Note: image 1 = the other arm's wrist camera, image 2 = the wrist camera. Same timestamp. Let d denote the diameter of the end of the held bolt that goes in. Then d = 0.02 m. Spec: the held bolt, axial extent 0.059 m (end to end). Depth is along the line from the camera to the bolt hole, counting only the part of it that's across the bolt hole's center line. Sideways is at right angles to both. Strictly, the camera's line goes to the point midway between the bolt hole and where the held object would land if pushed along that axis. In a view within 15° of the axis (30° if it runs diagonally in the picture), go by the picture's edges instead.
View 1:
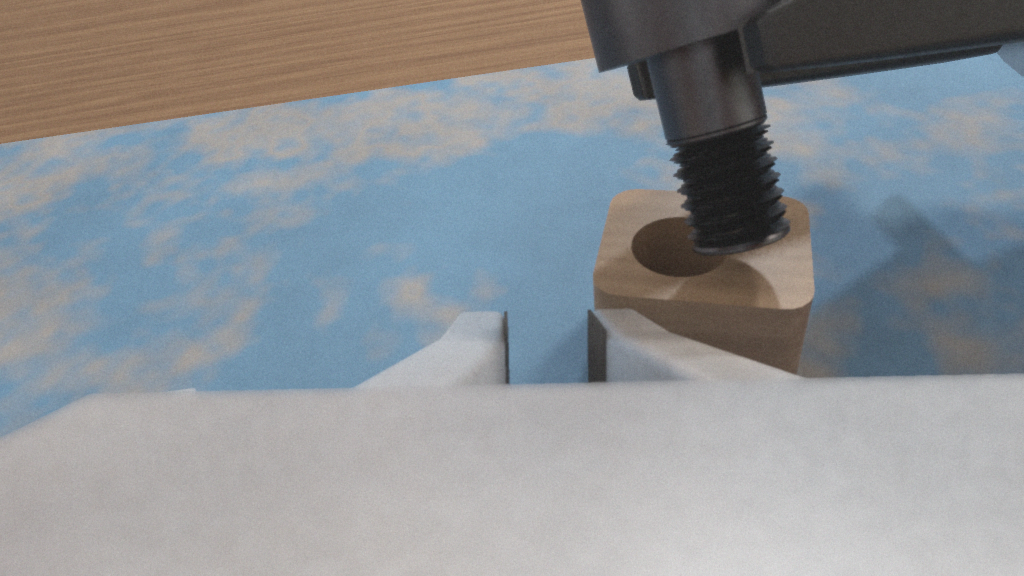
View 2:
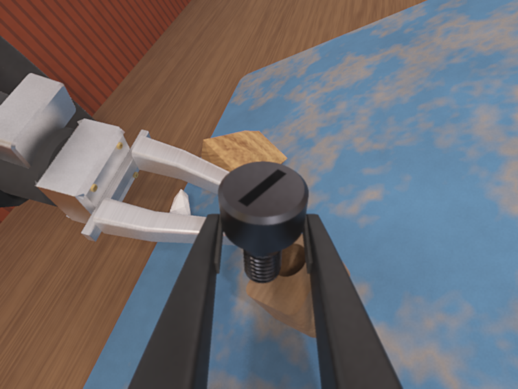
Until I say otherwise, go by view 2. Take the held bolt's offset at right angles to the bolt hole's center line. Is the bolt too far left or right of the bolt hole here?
left
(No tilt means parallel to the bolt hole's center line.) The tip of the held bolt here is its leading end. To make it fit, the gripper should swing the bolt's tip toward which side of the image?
Right
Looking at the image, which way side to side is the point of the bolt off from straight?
Left
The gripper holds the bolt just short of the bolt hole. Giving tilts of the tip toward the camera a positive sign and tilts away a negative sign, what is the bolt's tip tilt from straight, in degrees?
-17°
